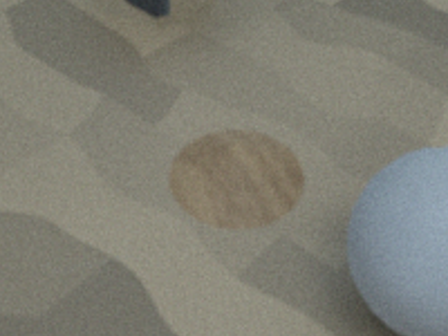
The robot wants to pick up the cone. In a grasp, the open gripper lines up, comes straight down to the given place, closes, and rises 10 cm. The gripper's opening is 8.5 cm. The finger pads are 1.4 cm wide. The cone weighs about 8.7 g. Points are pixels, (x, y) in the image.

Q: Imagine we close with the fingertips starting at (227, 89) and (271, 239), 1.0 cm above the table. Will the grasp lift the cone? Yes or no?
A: No
